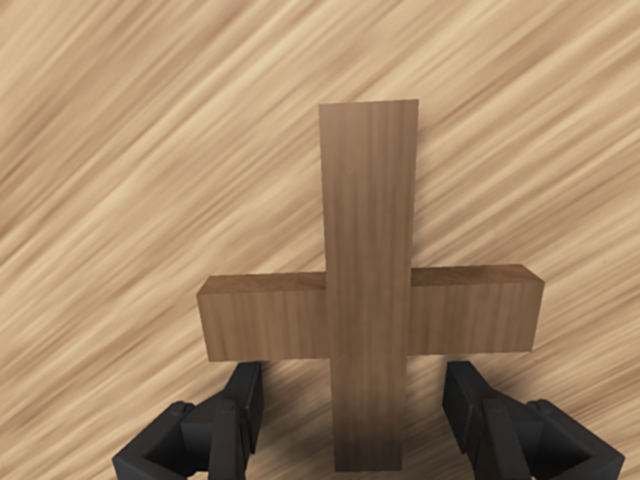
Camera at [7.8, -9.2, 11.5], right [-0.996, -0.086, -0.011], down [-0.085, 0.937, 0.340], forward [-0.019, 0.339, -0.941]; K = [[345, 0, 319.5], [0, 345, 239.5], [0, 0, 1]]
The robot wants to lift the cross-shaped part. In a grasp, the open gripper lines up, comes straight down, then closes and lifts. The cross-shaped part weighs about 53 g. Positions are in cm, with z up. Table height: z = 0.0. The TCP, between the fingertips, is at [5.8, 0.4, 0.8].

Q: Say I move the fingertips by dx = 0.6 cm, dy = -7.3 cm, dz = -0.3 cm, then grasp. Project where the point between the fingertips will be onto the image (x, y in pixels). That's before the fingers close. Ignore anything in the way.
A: [362, 194]

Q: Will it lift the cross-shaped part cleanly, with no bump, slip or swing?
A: Yes

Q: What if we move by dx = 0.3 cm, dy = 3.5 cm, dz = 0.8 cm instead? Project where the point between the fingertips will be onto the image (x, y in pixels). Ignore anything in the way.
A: [336, 468]

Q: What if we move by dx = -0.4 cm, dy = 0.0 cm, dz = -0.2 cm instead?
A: [363, 381]

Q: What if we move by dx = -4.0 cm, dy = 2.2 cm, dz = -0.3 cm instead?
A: [440, 428]

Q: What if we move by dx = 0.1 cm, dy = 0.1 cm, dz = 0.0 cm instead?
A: [351, 385]
